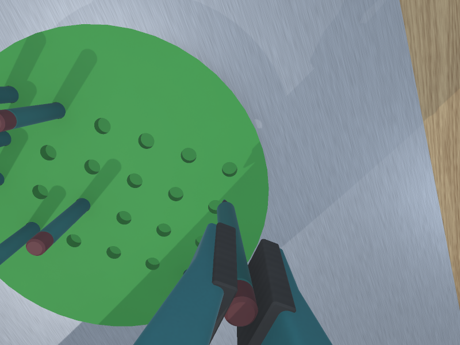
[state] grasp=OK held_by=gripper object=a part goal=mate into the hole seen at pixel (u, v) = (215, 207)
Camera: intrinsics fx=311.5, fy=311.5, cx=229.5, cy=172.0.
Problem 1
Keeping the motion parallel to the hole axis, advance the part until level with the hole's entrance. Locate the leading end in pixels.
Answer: [223, 185]
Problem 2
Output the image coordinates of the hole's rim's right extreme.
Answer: [222, 207]
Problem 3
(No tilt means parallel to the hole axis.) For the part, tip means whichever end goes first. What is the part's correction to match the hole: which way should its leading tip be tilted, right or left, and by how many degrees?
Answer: Right, 2 degrees
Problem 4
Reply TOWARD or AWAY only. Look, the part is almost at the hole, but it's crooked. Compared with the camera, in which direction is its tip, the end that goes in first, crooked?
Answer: AWAY
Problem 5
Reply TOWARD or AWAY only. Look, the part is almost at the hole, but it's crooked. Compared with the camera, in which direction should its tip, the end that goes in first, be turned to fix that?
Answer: TOWARD
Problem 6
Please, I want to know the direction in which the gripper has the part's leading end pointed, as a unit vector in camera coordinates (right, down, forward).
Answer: [-0.06, -0.22, 0.97]
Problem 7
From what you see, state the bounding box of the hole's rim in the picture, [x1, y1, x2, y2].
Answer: [208, 200, 222, 213]
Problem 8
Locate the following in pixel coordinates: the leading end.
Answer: [224, 200]
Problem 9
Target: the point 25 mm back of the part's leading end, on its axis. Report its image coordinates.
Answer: [226, 215]
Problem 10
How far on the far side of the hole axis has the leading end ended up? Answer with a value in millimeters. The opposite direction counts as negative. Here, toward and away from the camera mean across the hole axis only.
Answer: -15.0
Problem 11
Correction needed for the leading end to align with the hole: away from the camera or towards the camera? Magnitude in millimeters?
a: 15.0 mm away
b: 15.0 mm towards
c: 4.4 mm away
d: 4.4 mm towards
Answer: a
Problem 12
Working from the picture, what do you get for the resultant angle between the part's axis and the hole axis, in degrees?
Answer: 4
